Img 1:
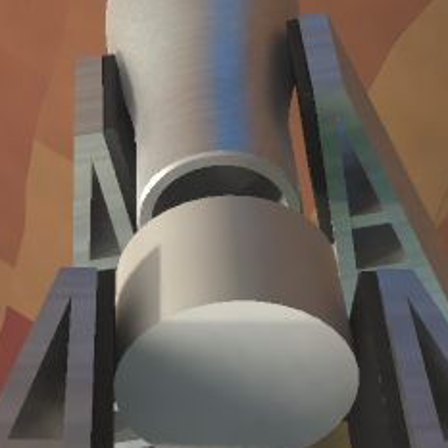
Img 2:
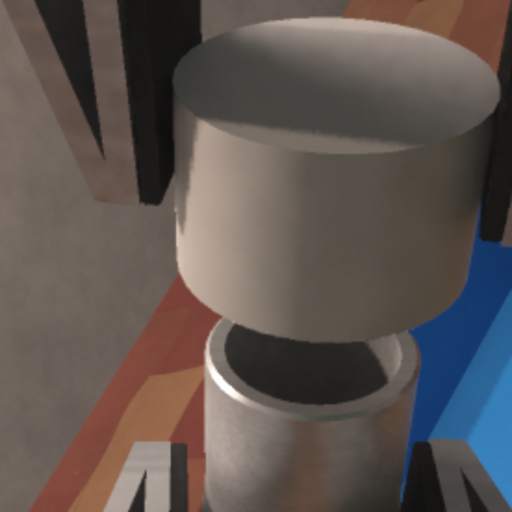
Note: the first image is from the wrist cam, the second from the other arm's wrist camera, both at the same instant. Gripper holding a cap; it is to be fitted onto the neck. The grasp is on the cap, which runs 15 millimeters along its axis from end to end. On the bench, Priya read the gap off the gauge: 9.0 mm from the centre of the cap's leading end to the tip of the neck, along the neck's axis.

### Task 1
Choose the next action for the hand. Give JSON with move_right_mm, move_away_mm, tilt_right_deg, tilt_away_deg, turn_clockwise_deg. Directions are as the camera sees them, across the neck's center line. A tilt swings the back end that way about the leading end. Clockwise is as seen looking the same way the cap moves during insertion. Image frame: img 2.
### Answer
{"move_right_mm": -0.1, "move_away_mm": 0.4, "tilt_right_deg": 0, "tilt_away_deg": 0, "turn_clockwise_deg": 0}

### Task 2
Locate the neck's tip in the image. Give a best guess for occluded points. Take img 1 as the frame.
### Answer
x=219, y=219

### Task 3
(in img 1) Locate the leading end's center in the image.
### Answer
x=226, y=279

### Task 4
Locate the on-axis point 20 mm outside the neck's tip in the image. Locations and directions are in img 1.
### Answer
x=231, y=356

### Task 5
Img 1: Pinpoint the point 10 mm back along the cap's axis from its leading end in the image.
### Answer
x=232, y=351

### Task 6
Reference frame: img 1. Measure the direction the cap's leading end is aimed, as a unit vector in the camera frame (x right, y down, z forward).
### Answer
[0.00, -0.64, 0.77]

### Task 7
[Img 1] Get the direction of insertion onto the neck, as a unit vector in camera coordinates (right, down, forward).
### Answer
[-0.01, -0.64, 0.77]

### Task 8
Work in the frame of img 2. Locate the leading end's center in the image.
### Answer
x=321, y=258

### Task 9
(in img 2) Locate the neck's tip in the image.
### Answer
x=312, y=348

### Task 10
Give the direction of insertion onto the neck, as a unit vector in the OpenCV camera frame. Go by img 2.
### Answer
[0.00, 0.76, 0.65]

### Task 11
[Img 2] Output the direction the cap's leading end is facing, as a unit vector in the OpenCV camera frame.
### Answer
[0.00, 0.75, 0.66]

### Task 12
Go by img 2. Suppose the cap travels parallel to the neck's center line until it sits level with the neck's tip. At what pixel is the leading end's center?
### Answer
x=314, y=351

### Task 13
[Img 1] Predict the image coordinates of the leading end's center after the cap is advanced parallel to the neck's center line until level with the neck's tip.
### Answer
x=221, y=222
